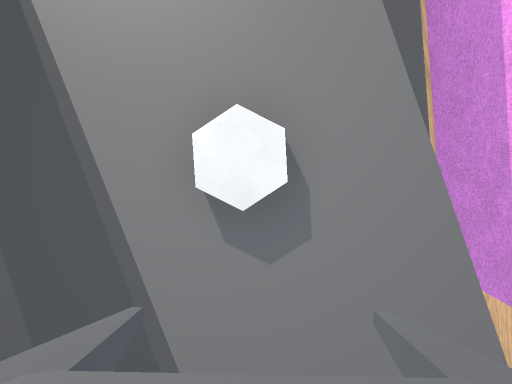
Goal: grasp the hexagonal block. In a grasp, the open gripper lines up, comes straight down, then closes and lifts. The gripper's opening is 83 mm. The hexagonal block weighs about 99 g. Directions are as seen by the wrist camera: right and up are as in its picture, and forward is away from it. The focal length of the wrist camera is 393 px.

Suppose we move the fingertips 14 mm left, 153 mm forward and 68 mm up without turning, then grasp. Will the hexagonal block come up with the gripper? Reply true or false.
true

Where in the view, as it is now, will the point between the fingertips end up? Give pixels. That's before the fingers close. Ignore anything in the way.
[237, 160]

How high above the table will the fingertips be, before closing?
20 mm

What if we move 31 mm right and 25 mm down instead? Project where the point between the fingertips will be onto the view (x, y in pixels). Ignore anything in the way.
[342, 382]

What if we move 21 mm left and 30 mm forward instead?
[210, 293]

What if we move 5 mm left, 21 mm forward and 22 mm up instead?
[246, 246]
